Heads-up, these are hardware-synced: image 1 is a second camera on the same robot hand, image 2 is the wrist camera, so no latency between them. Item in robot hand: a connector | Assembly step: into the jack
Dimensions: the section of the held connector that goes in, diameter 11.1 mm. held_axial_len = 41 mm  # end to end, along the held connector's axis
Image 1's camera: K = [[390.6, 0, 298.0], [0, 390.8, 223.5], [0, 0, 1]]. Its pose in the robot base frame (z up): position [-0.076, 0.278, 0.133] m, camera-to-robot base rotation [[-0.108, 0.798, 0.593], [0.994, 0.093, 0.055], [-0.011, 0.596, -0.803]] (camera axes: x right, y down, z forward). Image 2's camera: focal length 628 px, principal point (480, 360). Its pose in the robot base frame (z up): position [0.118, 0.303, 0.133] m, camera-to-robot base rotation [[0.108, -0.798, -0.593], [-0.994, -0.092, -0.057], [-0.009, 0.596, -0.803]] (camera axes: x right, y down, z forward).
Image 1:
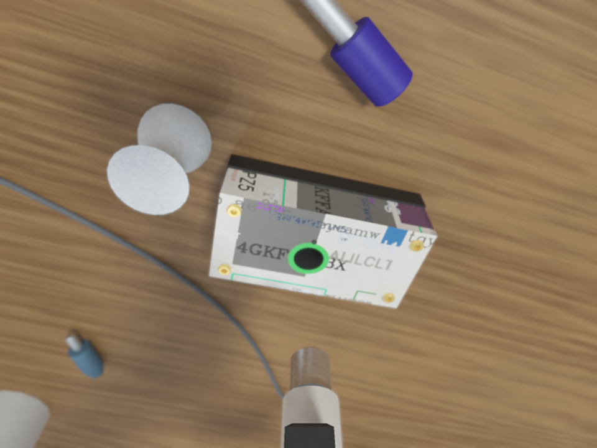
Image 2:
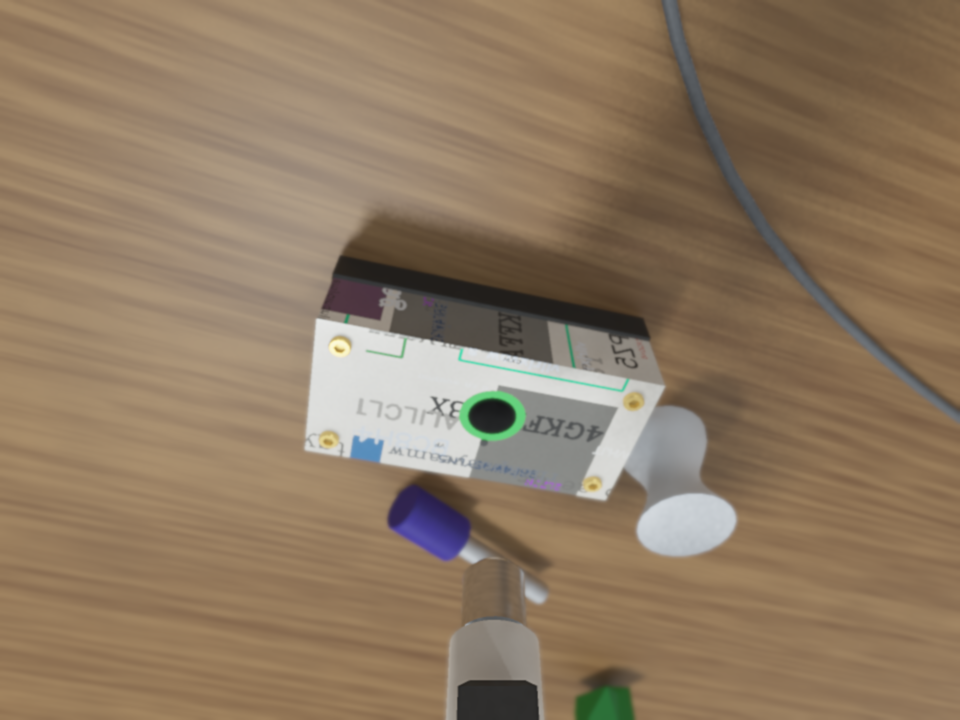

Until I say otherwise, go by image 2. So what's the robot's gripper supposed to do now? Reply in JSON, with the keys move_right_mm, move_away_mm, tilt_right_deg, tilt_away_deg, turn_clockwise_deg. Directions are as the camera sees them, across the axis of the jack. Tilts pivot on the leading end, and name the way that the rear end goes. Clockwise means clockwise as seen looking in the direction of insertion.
{"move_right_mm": 0.0, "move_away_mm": 0.0, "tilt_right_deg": 0, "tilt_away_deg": 0, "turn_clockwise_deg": 0}
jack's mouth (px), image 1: (308, 258)
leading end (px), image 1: (310, 354)
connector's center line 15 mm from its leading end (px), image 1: (310, 404)
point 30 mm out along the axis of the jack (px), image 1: (309, 323)
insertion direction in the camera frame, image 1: [0.01, -0.60, 0.80]
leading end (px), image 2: (493, 570)
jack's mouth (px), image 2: (492, 416)
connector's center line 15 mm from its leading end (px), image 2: (494, 650)
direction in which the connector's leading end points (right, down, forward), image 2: [0.01, -0.60, 0.80]
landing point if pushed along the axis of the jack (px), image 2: (491, 416)
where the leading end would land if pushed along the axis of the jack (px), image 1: (308, 258)
